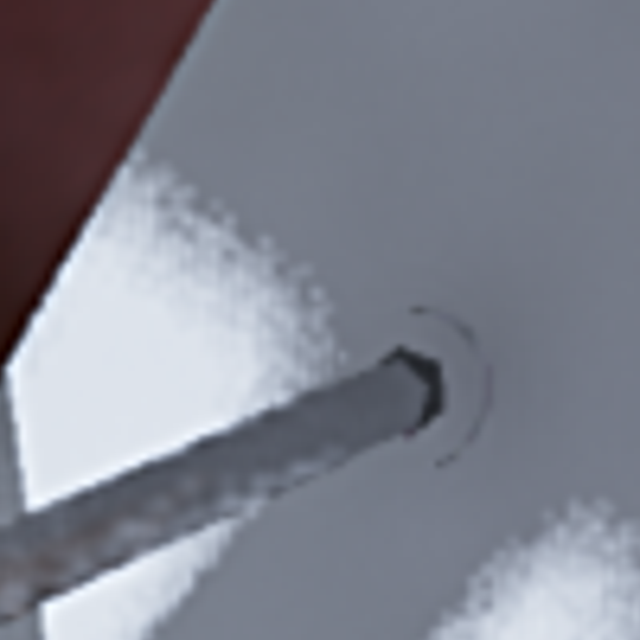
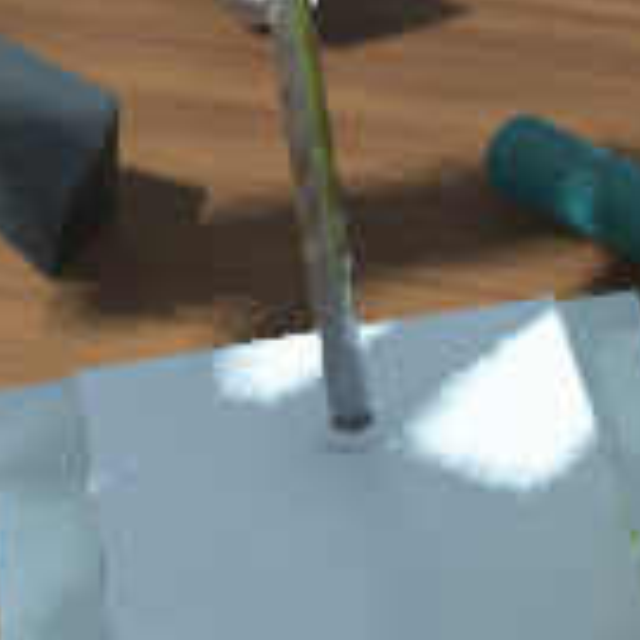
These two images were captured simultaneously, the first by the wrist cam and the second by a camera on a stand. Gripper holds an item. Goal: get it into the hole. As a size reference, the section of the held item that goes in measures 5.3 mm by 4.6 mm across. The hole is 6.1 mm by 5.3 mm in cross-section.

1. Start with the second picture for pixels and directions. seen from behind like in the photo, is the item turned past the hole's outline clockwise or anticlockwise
clockwise
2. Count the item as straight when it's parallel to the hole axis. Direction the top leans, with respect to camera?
Away from the camera.
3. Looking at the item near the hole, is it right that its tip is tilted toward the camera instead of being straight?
Yes
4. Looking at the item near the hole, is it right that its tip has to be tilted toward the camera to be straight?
No
